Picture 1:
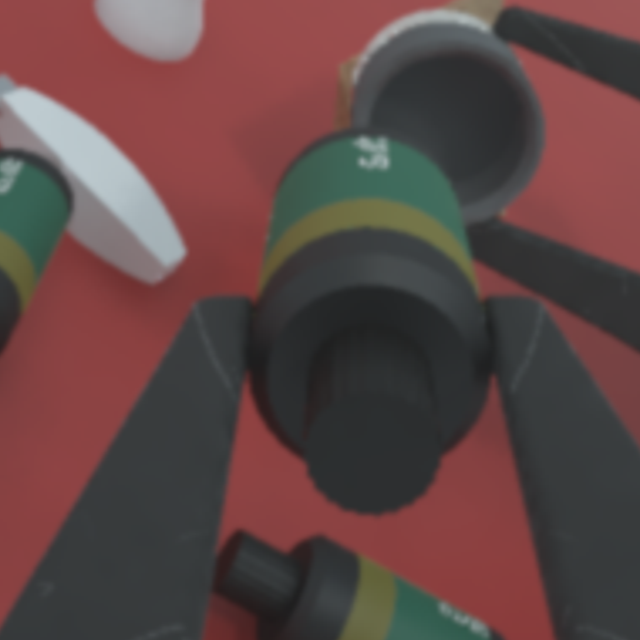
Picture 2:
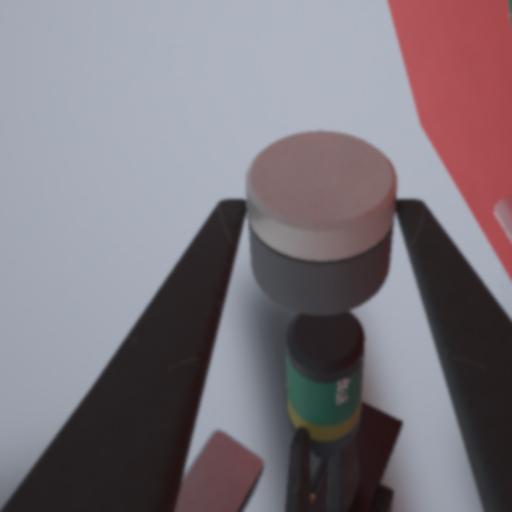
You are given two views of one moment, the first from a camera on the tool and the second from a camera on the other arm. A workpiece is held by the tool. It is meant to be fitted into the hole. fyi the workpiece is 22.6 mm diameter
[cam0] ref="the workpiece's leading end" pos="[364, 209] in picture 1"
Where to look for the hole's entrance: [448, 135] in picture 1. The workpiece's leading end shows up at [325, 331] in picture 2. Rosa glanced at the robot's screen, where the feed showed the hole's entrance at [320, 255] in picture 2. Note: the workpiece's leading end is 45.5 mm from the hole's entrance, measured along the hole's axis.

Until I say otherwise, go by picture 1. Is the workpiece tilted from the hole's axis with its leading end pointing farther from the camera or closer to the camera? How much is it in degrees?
0.0°
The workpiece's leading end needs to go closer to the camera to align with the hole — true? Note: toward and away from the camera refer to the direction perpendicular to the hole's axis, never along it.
no
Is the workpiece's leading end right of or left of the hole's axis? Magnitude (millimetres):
left, 13.0 mm
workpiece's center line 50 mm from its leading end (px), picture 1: [371, 426]
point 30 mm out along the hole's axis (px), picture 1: [465, 202]
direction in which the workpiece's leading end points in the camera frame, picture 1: [0.01, -0.22, 0.97]
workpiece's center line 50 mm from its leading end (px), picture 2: [324, 432]
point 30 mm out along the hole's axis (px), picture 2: [319, 342]
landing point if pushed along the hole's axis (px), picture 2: [327, 210]
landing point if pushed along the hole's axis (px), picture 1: [361, 105]
